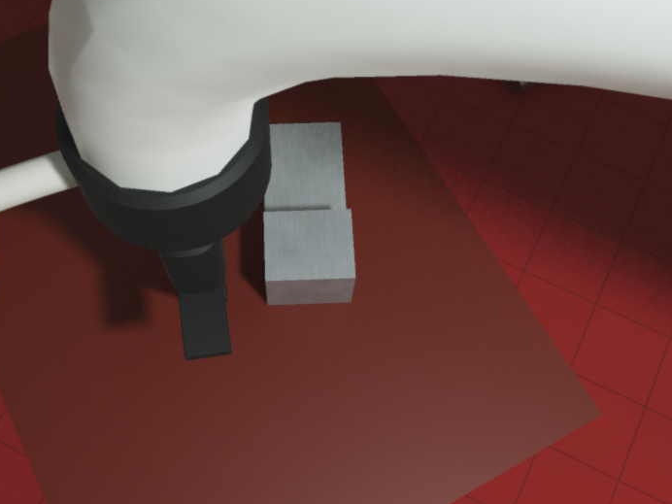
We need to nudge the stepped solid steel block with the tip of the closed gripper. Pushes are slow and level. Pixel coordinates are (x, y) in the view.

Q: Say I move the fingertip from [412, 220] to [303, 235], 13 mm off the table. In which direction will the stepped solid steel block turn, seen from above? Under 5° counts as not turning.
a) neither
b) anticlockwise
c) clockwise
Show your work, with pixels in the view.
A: In the view, it goes mostly left.
The center of mass is at [306, 233].
The push's line passes through the center of mass.
Pushing left, through the center of mass, slides it with almost no turn.
Answer: a
